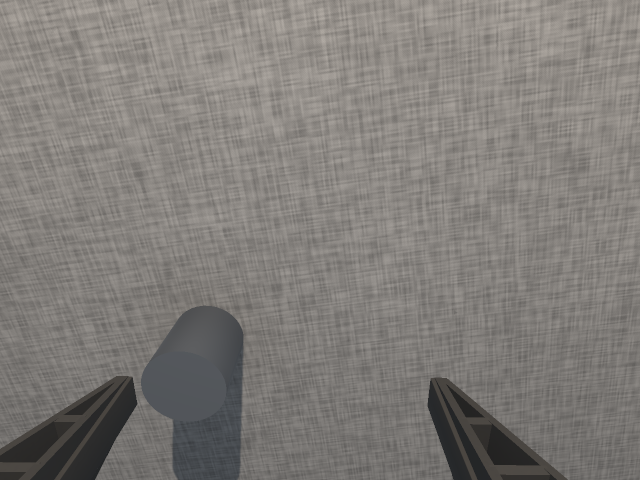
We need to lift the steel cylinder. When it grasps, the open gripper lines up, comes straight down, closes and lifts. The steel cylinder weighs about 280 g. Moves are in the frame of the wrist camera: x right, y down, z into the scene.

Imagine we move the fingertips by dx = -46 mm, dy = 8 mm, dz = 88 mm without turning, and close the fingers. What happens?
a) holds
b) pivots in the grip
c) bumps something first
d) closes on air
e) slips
a
